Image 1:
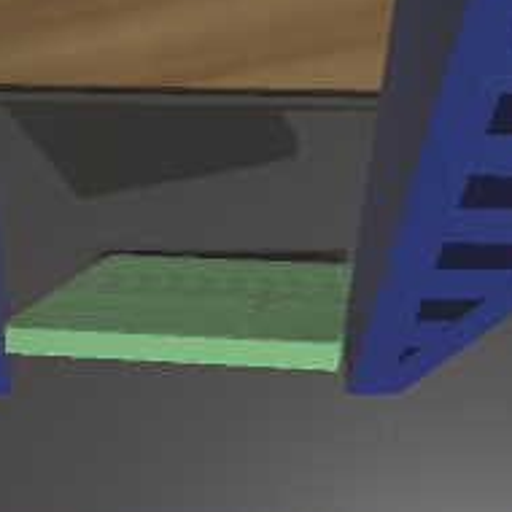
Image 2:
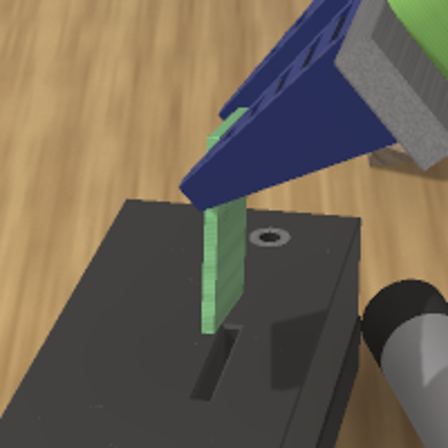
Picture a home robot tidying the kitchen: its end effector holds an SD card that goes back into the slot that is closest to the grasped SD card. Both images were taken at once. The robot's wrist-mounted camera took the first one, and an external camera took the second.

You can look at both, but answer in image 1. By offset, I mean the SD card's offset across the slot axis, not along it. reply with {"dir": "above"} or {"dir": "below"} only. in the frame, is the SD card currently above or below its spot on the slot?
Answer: {"dir": "above"}

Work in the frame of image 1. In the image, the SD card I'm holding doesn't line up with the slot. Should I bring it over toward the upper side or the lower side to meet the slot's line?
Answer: lower

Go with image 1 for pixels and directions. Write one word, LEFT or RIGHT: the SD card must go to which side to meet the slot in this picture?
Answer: LEFT

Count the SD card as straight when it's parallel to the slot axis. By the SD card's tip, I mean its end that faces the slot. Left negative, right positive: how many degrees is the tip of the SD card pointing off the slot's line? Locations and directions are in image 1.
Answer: 12.1°

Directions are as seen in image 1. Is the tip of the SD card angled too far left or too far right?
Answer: Too far right
